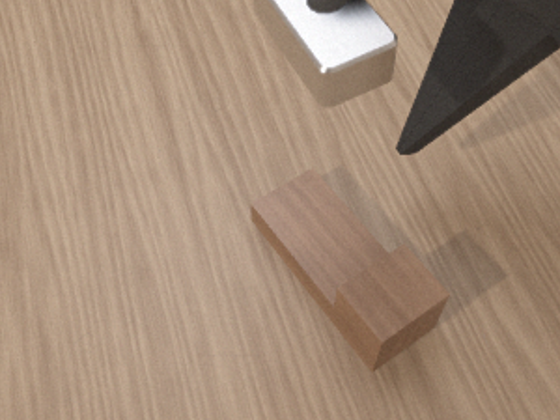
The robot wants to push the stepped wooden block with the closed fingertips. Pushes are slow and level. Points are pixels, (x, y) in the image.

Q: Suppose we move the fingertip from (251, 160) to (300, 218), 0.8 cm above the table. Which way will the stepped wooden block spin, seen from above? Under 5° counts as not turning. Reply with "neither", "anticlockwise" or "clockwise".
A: neither
